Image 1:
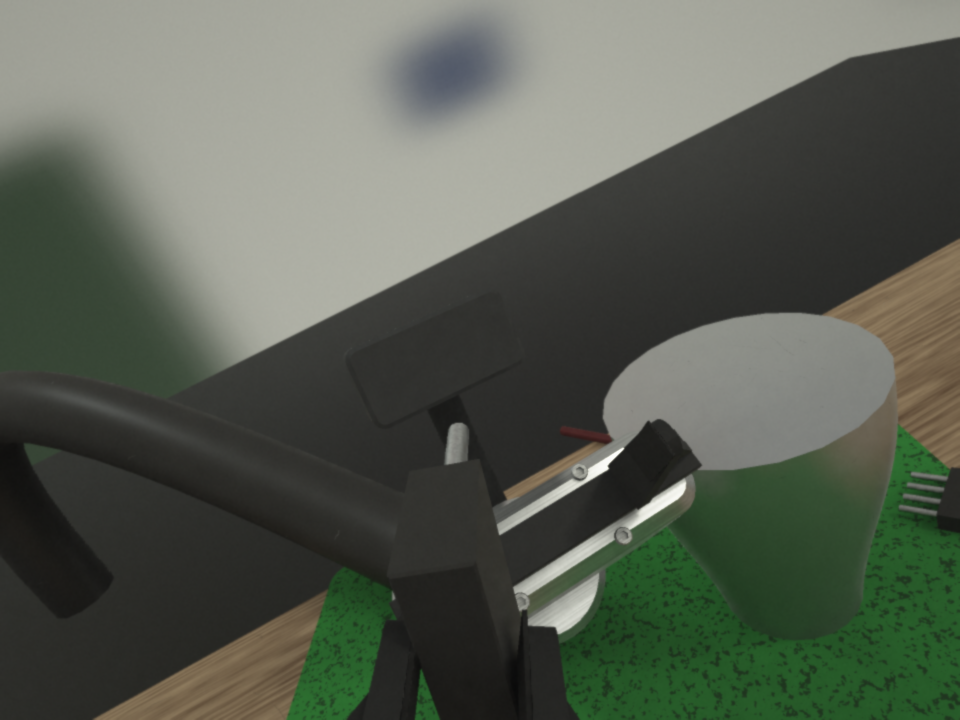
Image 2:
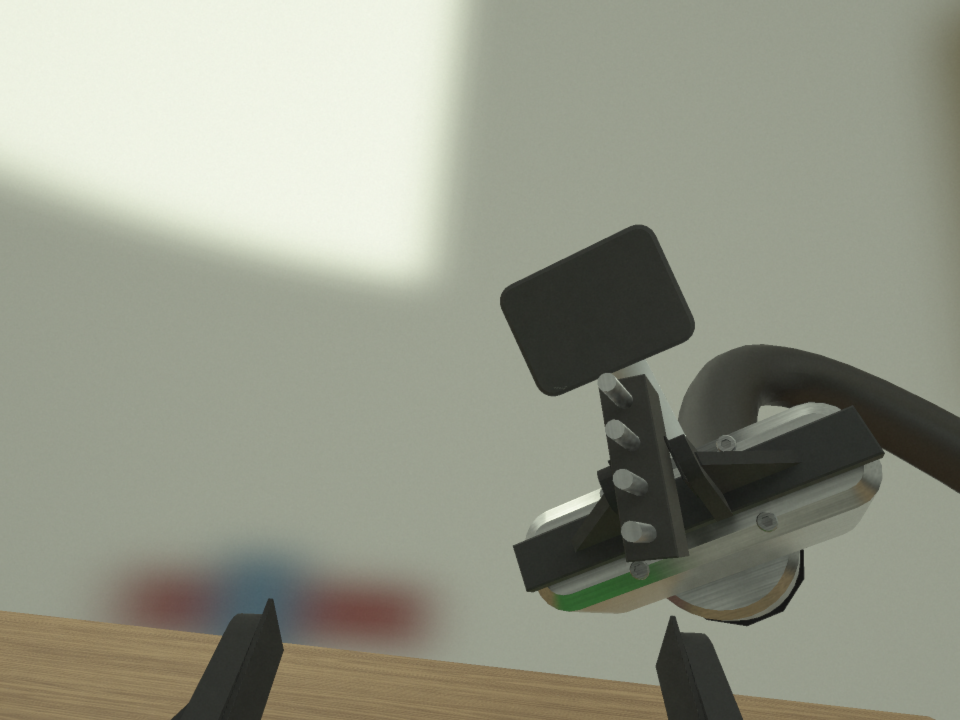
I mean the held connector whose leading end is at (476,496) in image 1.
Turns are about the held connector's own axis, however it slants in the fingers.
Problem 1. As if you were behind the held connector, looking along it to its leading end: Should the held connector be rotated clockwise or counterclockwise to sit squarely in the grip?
clockwise
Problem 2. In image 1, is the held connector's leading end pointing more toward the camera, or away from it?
away
